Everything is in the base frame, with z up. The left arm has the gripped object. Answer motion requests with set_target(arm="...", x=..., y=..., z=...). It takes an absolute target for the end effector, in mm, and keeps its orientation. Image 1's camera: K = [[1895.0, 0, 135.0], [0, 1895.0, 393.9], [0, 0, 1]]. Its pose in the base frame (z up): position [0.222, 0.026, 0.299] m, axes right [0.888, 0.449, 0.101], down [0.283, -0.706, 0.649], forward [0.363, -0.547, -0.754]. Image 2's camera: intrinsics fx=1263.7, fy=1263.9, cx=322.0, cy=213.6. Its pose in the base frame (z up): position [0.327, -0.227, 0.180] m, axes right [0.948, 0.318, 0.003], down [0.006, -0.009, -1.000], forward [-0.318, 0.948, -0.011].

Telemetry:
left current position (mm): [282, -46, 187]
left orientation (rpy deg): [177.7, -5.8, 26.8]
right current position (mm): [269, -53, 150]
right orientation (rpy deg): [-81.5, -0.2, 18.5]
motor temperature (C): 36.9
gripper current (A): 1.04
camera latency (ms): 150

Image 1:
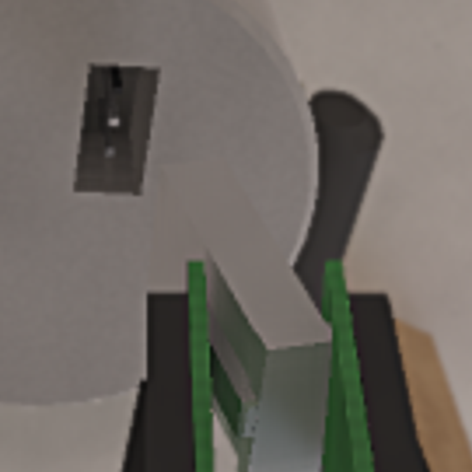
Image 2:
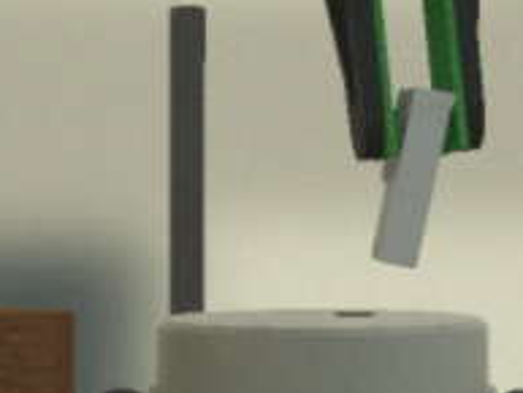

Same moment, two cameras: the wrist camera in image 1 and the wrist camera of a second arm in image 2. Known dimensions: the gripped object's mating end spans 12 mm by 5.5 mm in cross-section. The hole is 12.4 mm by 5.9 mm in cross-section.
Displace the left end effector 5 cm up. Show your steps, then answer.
Now at [282, -46, 187]
Move by [0, 0, 50]
x: 282 + 0 = 282
y: -46 + 0 = -46
z: 187 + 50 = 237
Final answer: set_target(arm="left", x=282, y=-46, z=237)
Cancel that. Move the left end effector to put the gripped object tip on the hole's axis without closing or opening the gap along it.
set_target(arm="left", x=276, y=-44, z=187)
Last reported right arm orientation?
[-81.5, -0.2, 18.5]
